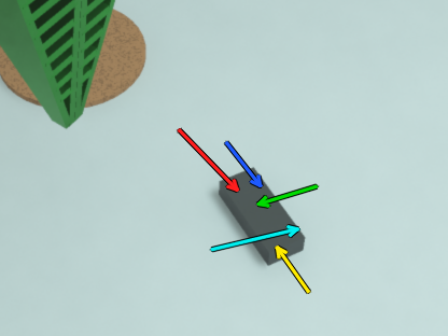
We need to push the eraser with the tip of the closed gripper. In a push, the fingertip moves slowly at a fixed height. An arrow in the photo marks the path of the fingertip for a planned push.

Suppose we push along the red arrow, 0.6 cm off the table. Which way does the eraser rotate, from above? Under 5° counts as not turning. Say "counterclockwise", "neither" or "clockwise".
neither
